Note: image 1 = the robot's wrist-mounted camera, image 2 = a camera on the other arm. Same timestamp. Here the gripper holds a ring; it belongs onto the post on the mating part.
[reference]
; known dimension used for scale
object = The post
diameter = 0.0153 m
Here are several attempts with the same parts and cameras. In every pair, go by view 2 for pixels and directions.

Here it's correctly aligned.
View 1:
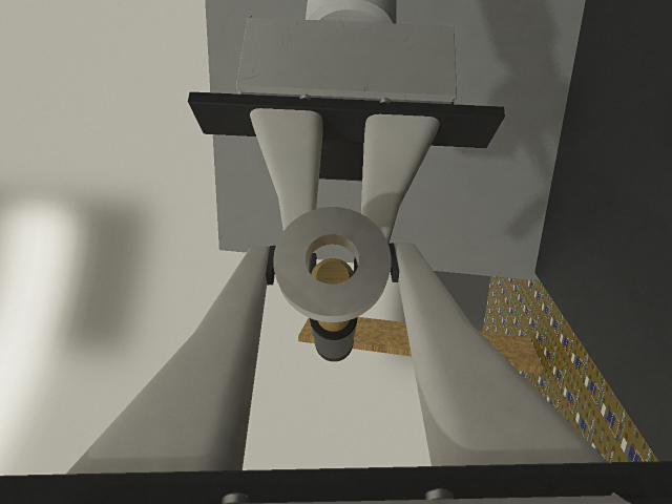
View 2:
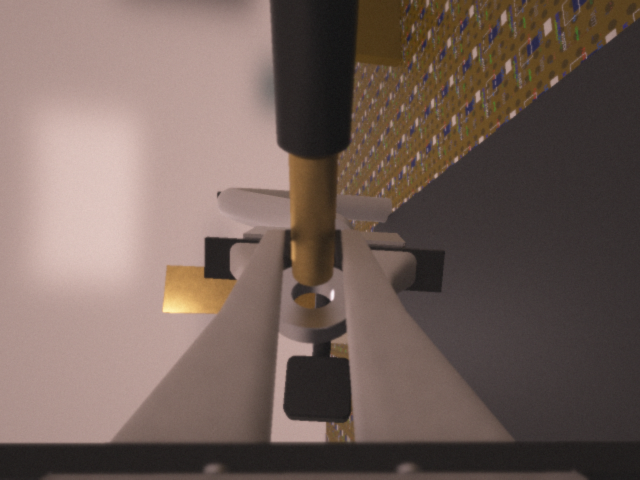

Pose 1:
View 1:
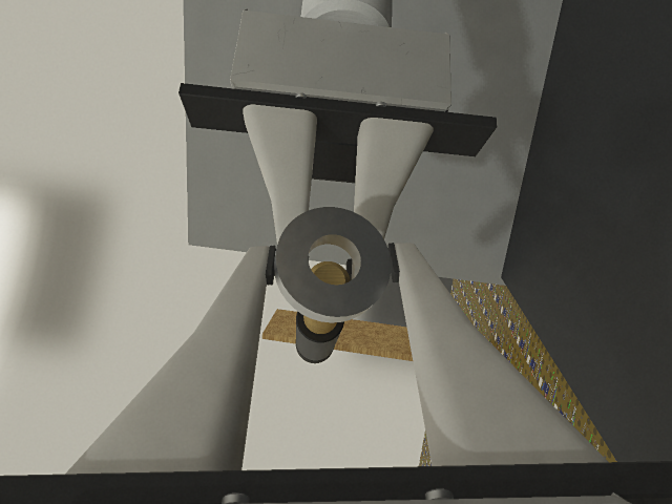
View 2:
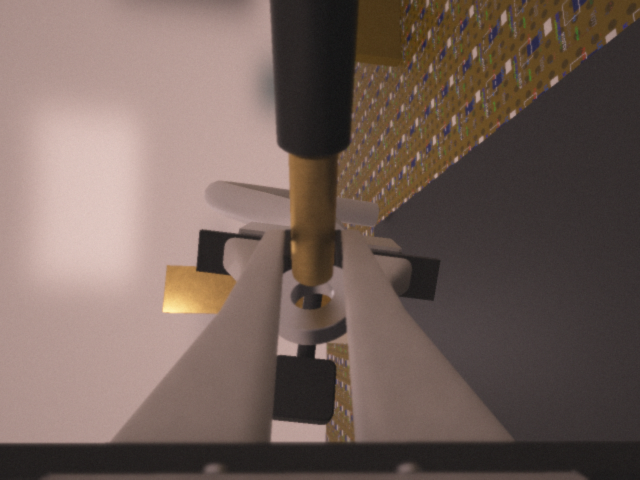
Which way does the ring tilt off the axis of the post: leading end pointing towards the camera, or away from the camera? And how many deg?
0°

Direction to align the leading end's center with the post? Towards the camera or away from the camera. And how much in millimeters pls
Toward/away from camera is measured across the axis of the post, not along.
away, 1.7 mm

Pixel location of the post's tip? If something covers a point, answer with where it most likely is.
[312, 276]

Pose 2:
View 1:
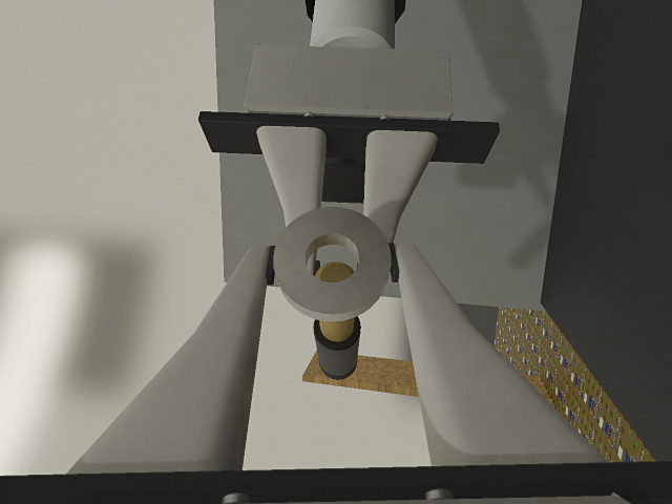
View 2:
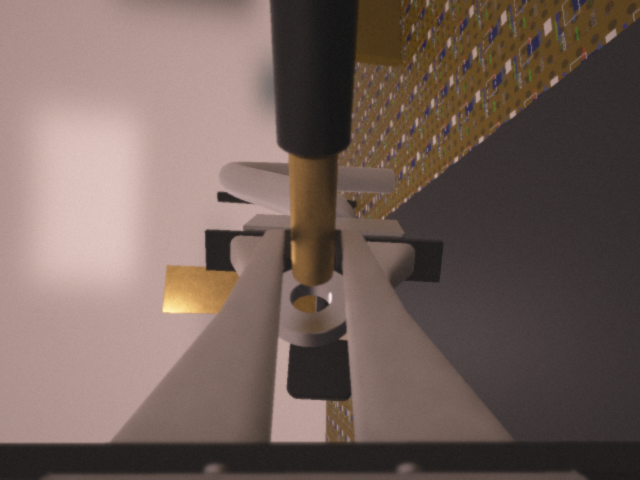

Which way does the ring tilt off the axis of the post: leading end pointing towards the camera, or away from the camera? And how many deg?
towards, 3°

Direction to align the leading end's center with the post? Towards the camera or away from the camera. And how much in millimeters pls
towards, 1.8 mm

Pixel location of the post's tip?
[312, 276]

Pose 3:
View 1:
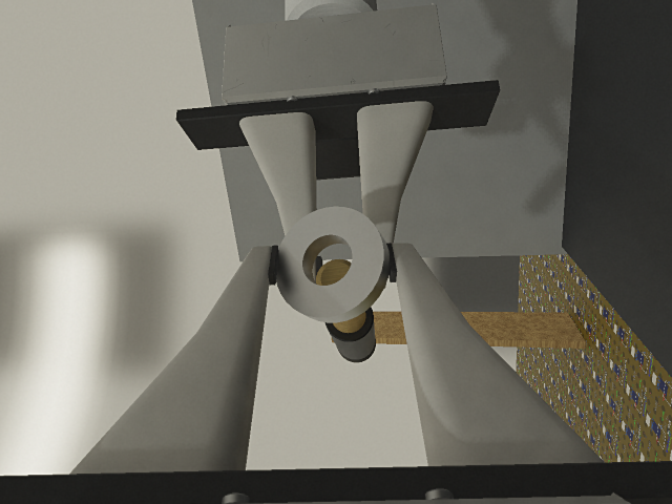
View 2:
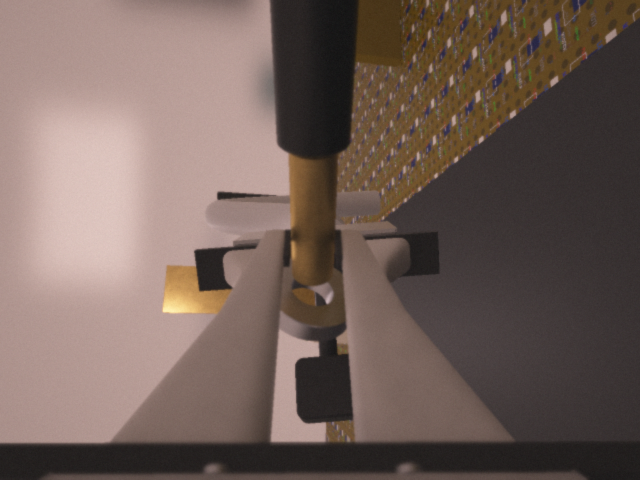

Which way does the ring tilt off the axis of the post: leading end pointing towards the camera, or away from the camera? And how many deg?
towards, 1°

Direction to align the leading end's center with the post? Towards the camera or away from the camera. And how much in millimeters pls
away, 2.0 mm

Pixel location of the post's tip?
[312, 276]
